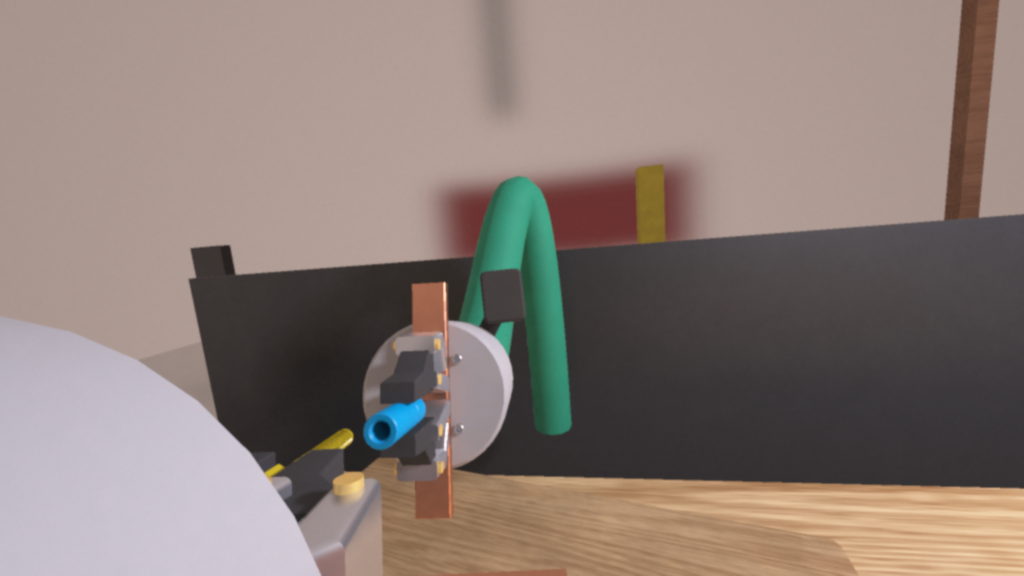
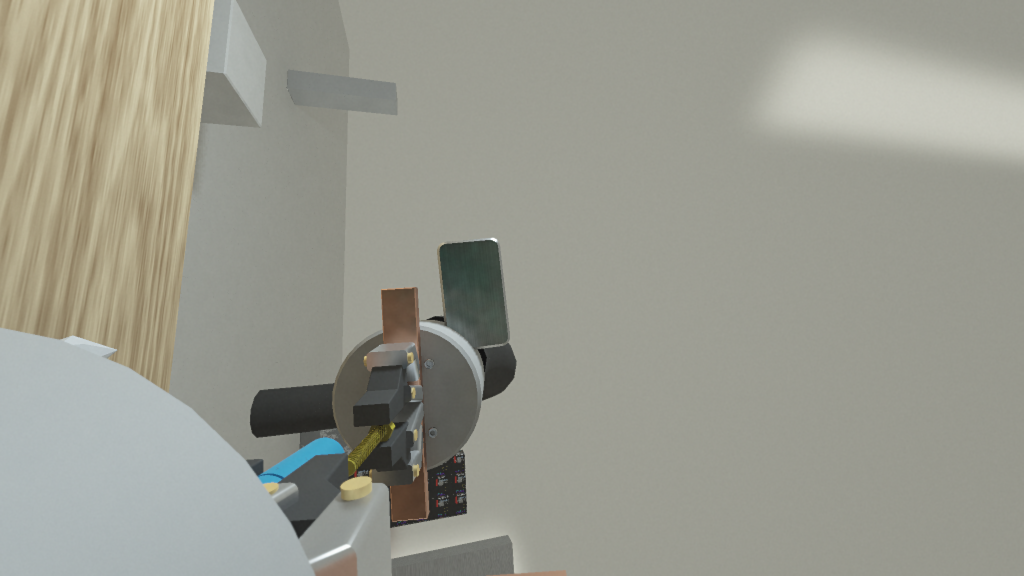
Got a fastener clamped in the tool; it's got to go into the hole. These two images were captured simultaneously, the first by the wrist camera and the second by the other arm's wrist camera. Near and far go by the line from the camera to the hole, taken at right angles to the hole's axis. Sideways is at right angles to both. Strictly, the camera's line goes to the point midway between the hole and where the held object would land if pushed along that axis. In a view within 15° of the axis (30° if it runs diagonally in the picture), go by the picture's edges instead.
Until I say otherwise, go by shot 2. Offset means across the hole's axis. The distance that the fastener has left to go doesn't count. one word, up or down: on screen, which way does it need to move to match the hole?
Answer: up

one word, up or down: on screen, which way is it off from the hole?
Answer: down

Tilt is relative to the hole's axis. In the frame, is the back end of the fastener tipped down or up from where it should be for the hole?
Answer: up
